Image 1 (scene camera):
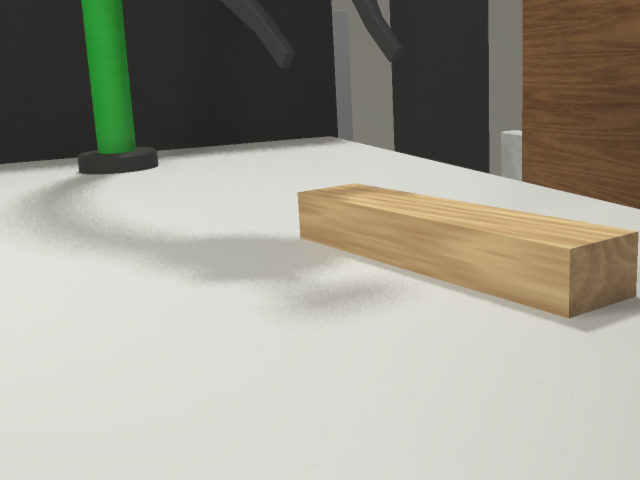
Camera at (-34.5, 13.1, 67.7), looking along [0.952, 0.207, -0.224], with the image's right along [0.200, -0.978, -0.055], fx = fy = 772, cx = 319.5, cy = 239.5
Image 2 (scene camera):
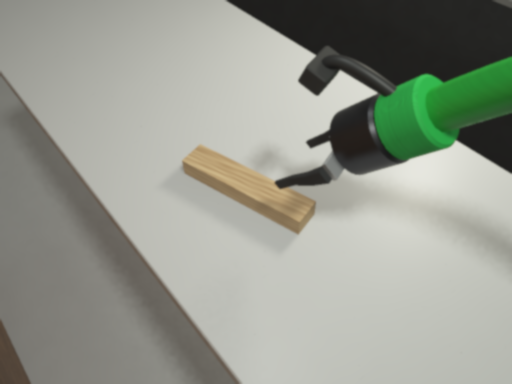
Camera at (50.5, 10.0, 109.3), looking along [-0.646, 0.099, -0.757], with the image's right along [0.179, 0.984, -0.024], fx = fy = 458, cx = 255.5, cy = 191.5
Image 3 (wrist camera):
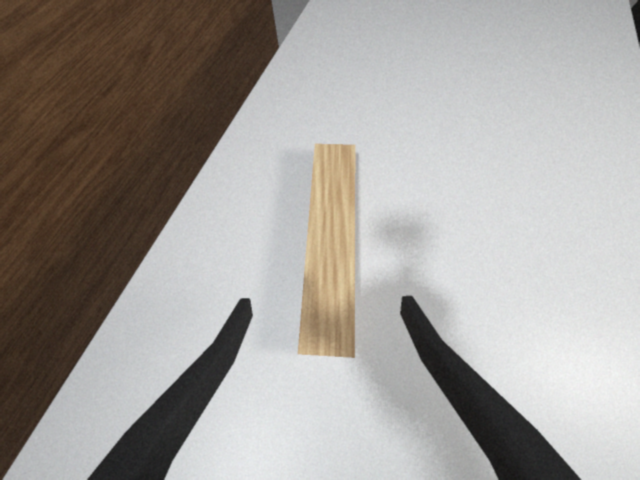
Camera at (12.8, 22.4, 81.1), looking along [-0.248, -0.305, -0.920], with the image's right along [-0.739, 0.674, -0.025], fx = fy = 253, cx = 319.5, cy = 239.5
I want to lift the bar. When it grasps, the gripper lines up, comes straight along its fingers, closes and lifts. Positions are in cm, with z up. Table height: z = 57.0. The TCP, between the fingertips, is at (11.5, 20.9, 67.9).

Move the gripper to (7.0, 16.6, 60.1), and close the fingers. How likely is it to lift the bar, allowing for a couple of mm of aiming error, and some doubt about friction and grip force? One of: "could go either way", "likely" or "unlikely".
could go either way

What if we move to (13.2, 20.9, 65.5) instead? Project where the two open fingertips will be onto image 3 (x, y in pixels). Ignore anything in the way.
(240, 332) and (371, 331)

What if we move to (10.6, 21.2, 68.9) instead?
(265, 296) and (423, 293)

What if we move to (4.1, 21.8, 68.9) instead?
(367, 220) and (509, 217)

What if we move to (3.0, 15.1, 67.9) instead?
(302, 153) and (417, 150)

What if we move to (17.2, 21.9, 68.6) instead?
(150, 416) and (332, 414)

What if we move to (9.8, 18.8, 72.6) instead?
(221, 216) and (420, 212)

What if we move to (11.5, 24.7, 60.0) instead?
(309, 360) and (410, 359)
